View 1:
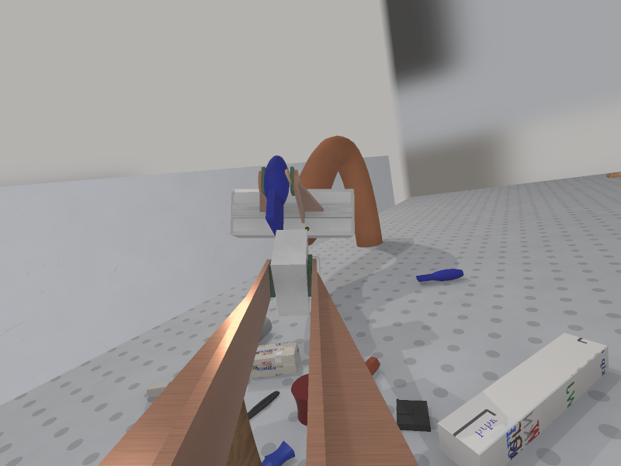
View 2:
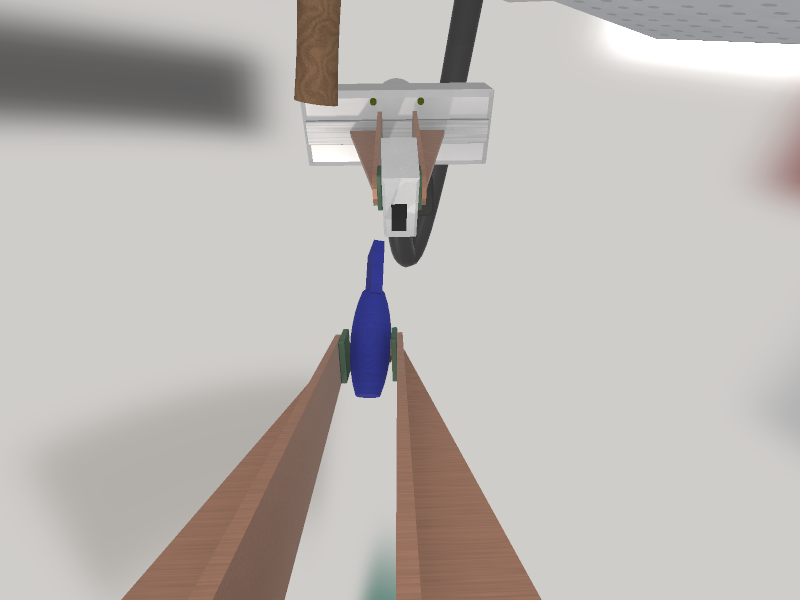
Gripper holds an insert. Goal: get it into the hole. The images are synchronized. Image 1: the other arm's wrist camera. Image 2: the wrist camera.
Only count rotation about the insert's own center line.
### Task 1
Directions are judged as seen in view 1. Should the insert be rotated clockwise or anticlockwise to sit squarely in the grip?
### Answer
clockwise

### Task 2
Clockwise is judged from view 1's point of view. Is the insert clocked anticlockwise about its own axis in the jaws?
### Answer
yes
